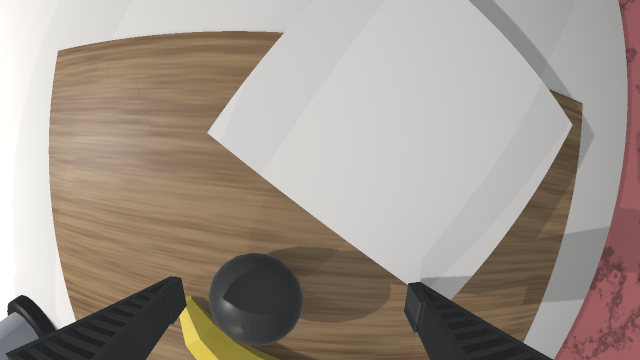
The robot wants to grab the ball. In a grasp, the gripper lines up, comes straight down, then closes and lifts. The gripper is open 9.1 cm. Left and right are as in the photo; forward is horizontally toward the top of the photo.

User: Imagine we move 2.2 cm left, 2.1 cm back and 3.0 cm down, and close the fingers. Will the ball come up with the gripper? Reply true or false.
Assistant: true
